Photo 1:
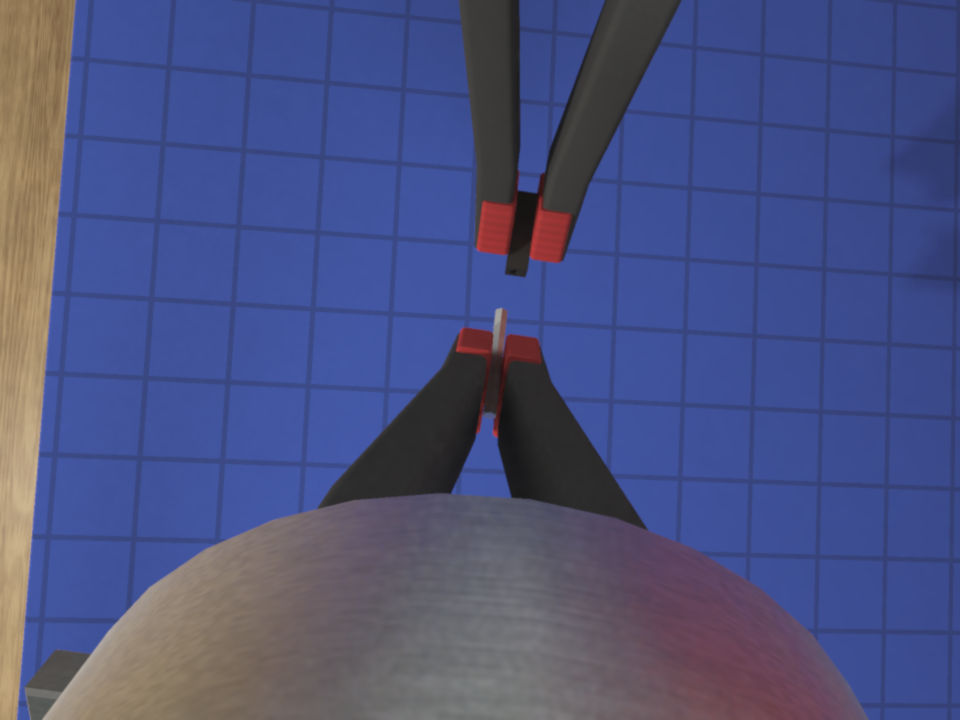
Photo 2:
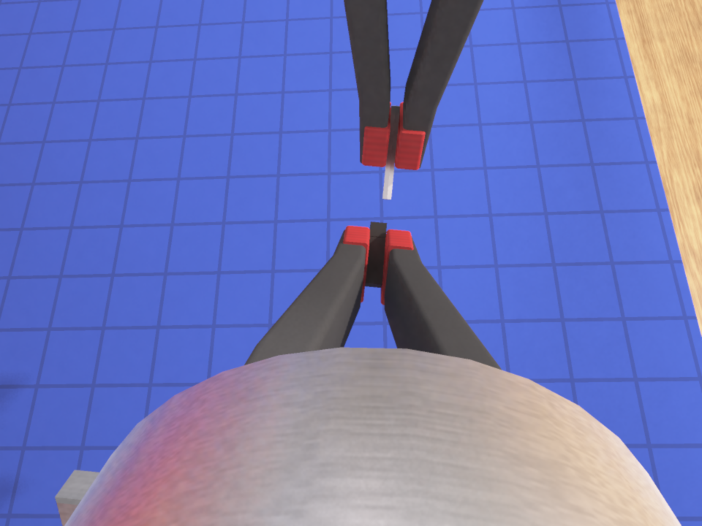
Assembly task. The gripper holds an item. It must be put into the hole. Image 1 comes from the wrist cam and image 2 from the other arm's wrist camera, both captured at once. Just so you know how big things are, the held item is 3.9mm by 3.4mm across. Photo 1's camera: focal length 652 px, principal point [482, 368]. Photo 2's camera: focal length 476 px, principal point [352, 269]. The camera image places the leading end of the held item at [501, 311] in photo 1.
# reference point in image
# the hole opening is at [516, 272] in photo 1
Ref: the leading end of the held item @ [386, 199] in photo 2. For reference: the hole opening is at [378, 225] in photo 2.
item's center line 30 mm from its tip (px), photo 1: [491, 398]
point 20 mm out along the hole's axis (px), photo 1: [506, 338]
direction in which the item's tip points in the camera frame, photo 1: [0.11, -0.82, 0.56]
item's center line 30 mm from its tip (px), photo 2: [394, 121]
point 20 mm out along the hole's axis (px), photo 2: [382, 177]
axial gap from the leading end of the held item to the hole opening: 12 mm
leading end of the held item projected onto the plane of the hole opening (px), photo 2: [384, 227]
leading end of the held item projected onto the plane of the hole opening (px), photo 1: [506, 273]

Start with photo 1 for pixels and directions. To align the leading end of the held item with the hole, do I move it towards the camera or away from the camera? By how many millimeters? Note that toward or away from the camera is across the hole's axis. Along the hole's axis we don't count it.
towards, 2 mm

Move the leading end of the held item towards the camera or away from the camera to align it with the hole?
towards

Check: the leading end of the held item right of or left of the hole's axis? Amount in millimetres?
left, 3 mm

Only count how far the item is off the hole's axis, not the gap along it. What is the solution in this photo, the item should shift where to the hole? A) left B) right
B

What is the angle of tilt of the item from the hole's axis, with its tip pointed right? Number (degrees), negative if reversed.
-1.3

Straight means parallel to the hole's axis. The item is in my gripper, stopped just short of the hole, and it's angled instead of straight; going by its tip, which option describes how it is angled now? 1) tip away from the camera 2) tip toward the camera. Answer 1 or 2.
1

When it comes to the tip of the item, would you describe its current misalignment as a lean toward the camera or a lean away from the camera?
Away

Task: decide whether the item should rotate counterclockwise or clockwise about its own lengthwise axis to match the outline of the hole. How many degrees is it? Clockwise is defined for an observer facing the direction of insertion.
Can't tell exactly from this view: probably between 12.0° clockwise and 24.0° counterclockwise. I'd look again from closer, or from another side.

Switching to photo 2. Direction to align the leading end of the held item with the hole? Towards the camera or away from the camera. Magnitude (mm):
towards, 3 mm

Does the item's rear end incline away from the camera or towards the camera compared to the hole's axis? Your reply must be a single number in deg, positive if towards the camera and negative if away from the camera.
24.3

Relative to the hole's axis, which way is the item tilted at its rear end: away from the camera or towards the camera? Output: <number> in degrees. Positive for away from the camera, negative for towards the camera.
-24.3

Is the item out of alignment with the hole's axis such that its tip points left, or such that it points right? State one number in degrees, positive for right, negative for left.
-0.7
